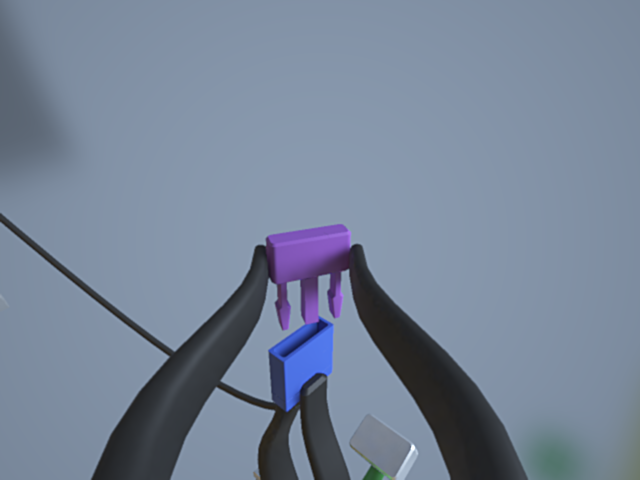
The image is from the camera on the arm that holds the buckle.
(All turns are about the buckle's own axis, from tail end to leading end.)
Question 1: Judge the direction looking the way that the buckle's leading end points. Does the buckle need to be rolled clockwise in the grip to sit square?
yes
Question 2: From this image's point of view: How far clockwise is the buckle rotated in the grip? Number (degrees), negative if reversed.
-18.6
